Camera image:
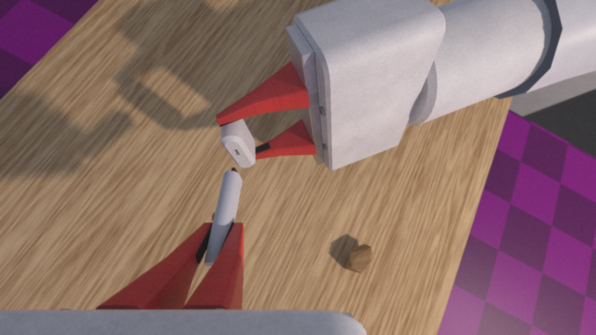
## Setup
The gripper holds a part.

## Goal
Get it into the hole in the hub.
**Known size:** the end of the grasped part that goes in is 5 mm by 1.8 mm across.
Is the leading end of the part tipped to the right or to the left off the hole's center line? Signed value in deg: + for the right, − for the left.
8.6

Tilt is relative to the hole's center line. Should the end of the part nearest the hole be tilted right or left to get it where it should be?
left

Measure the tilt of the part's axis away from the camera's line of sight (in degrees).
56.5 degrees

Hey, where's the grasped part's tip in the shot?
(234, 170)

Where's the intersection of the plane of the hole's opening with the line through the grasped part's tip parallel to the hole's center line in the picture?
(235, 150)

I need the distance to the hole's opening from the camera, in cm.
13.6 cm

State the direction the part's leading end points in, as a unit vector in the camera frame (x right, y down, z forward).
[0.01, -0.81, 0.58]

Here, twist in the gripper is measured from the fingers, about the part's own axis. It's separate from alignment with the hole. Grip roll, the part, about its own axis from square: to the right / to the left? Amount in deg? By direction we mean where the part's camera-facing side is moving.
Can't tell exactly from this view: somewhere between 30.0 degrees left and 18.0 degrees right. I'd look again from closer, or from another side.

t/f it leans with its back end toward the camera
true

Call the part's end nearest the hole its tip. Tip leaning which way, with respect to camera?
Away from the camera.

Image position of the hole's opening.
(236, 152)

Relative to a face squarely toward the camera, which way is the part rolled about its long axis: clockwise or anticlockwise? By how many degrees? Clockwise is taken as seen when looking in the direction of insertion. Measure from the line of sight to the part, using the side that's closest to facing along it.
Hard to tell from this view: somewhere between 13.0 degrees clockwise and 35.0 degrees anticlockwise. I'd look again from closer, or from another side.

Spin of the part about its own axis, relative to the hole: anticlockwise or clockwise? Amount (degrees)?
Unclear from this view: probably between 10.0 degrees clockwise and 38.0 degrees anticlockwise. A closer look or another angle would help.

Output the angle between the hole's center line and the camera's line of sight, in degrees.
56.4 degrees

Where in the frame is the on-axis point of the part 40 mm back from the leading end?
(219, 246)

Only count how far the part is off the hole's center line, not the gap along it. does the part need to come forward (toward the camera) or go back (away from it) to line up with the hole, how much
back, 2.1 mm

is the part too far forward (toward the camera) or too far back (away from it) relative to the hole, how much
too far forward, 2.1 mm
